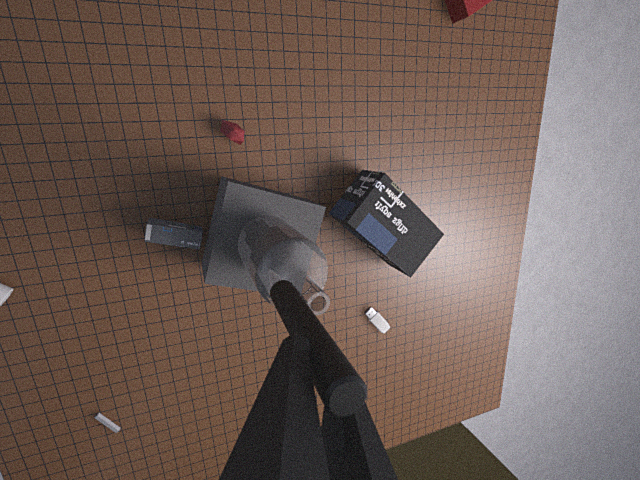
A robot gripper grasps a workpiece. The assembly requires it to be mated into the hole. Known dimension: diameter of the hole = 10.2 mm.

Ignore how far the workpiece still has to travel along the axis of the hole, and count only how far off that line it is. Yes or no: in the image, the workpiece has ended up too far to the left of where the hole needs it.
Yes
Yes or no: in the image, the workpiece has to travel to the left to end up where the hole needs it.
No
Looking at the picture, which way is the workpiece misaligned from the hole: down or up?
Up
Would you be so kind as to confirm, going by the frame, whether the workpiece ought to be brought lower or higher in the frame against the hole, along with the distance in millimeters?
Lower, 27.1 mm
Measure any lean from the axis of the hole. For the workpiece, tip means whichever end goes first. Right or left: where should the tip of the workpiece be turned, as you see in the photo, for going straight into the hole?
left
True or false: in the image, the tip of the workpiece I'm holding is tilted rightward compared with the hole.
True
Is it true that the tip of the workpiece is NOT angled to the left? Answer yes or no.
yes
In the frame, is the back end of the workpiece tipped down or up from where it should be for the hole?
up
